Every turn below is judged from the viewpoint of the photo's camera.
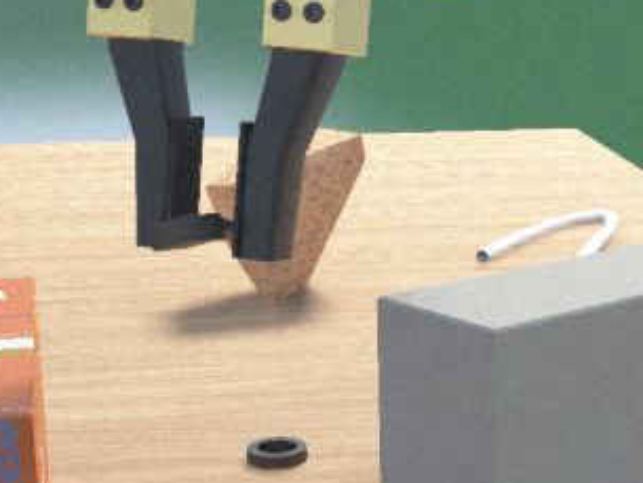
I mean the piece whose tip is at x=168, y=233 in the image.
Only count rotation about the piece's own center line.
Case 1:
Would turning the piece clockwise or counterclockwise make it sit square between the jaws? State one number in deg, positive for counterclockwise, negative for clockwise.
-19
